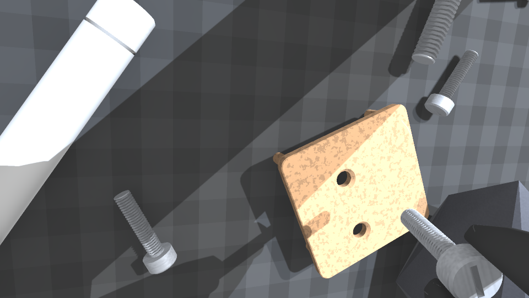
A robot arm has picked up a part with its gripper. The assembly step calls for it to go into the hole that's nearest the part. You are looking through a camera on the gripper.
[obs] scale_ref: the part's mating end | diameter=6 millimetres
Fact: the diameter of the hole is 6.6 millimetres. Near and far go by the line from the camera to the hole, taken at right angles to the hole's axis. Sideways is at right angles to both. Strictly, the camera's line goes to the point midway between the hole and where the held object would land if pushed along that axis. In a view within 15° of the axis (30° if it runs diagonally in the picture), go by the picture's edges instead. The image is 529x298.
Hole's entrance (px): [345, 180]
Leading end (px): [409, 217]
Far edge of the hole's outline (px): [351, 183]
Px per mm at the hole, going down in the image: 2.5
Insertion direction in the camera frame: [-0.32, -0.19, 0.93]
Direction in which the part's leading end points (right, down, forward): [0.00, -0.22, 0.98]
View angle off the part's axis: 33.7 degrees
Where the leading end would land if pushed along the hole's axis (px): [350, 186]
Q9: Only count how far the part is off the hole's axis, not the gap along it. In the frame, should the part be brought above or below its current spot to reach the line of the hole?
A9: Above
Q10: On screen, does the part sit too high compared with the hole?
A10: No
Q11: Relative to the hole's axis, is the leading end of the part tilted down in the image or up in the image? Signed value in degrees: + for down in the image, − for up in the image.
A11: -9.6
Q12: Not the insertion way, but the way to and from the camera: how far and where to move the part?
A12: 3.7 mm closer to the camera
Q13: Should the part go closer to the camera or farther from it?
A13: Closer
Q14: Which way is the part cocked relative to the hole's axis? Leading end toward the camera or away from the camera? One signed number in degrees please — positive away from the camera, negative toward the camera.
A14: +15.9
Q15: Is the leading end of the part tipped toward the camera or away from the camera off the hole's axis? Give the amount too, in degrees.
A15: Away, 15.9 degrees
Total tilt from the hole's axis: 18.5 degrees
